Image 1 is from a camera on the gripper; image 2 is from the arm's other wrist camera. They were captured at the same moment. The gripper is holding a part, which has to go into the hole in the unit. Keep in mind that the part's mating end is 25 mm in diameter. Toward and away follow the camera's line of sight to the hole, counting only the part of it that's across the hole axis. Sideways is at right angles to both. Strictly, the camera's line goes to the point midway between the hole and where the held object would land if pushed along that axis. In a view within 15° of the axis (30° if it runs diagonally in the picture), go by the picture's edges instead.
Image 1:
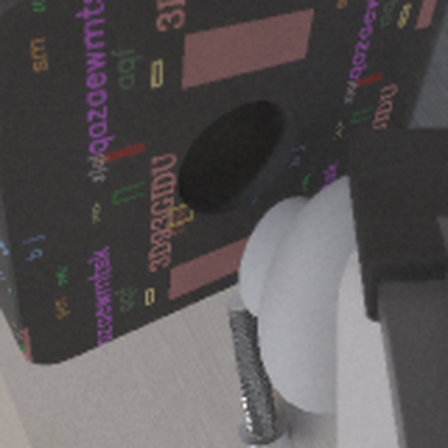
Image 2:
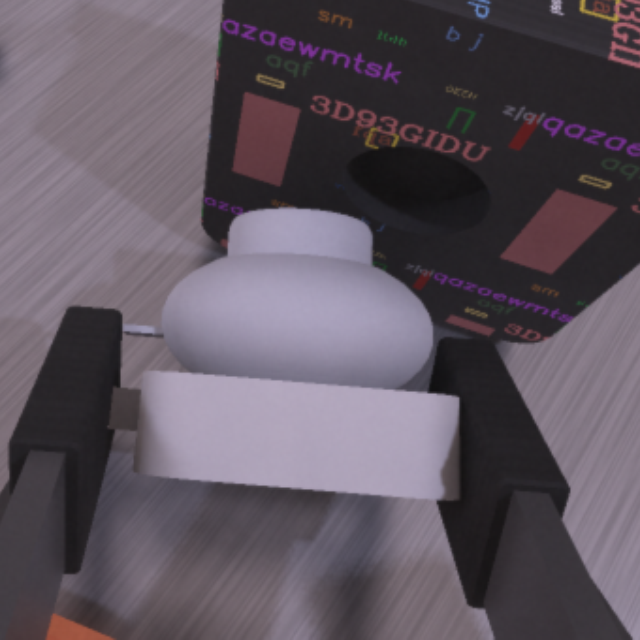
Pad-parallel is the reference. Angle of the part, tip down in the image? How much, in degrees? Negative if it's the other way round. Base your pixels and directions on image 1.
0.0
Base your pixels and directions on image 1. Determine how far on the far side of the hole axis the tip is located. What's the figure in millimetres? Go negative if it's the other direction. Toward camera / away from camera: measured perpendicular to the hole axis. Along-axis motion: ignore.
16.5
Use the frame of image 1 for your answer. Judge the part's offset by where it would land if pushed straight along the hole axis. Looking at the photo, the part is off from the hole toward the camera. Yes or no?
No
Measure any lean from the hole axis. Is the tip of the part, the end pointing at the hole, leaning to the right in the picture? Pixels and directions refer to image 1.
No
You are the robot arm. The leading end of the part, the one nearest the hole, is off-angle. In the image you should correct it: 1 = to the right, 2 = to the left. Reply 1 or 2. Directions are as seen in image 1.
1
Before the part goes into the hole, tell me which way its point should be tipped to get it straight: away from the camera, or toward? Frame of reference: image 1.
Toward
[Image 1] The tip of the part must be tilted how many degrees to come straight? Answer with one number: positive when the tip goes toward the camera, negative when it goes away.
+3.7°
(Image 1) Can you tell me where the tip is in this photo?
[279, 254]
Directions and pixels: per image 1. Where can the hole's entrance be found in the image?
[239, 160]
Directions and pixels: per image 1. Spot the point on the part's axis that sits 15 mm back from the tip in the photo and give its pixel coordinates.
[342, 283]
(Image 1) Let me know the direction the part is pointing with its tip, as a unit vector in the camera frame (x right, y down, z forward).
[-0.80, -0.27, 0.54]
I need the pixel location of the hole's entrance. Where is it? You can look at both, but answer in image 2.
[414, 193]
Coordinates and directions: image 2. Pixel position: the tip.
[300, 226]
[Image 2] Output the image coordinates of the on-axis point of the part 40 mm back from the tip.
[287, 466]
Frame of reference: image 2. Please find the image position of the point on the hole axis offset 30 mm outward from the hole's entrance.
[377, 345]
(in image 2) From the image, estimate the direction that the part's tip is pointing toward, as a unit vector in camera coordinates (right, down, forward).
[0.08, -0.95, 0.29]
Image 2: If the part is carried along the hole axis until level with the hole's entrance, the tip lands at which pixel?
[317, 175]
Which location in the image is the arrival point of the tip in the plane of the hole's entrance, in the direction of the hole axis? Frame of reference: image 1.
[247, 218]
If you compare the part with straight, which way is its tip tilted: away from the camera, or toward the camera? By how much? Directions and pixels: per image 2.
Toward the camera, 16.4 degrees
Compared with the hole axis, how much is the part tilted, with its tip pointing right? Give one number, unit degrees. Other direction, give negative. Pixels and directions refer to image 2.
-13.2
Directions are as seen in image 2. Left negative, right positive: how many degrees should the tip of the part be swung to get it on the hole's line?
13.2°
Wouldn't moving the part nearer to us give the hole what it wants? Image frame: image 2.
Yes
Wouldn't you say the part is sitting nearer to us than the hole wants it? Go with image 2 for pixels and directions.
No
